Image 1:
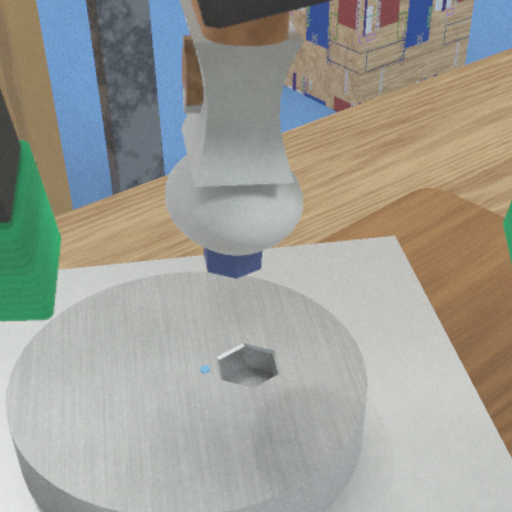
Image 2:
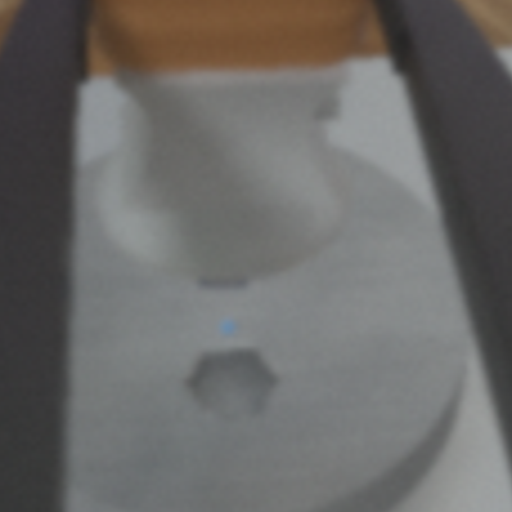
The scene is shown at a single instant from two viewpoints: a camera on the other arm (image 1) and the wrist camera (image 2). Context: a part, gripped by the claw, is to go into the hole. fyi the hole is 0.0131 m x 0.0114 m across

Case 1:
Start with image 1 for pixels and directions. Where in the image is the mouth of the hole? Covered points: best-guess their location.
[248, 365]
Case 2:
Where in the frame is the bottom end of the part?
[232, 263]
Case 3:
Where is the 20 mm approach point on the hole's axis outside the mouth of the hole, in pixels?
[246, 286]
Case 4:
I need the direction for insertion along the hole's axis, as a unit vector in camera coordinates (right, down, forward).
[0.02, 0.77, 0.64]
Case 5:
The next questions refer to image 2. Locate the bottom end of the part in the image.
[221, 256]
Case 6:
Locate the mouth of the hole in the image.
[231, 378]
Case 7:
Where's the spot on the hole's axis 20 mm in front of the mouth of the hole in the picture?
[224, 296]
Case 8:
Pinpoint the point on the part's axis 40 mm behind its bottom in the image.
[229, 52]
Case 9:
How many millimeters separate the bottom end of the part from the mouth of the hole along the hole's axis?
25.5 mm
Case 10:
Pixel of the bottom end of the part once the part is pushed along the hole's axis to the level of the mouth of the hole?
[230, 364]
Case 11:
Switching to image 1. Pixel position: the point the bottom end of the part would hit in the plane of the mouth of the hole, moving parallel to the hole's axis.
[236, 366]
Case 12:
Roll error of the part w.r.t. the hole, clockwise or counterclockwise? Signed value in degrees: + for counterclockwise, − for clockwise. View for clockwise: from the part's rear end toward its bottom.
0.0
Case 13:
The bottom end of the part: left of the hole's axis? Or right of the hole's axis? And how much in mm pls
Left, 2.5 mm
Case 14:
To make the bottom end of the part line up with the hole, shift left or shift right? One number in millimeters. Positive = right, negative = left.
2.5
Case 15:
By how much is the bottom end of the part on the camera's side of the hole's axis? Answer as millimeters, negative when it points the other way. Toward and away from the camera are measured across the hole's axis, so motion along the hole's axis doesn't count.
0.3
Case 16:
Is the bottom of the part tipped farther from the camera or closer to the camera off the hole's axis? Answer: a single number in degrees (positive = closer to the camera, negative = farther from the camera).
4.2
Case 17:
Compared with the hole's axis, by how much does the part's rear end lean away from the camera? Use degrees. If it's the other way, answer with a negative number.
4.2
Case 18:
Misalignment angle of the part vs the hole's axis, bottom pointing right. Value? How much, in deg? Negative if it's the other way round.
-3.0
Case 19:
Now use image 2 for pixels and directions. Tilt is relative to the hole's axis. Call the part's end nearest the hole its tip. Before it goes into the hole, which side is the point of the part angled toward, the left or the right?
It's angled toward the left.
